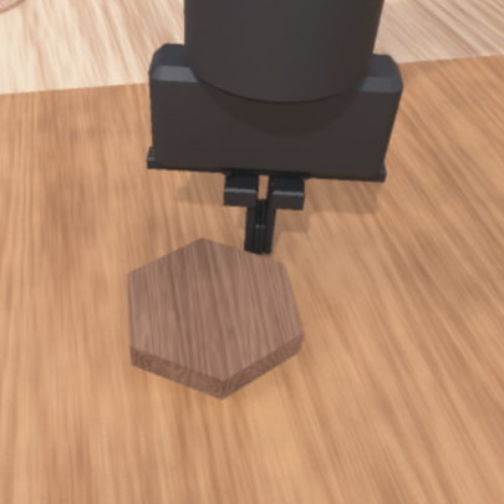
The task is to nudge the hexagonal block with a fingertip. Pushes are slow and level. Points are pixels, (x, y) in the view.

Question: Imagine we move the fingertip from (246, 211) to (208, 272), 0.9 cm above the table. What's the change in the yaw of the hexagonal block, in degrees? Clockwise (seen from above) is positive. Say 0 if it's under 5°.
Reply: -14
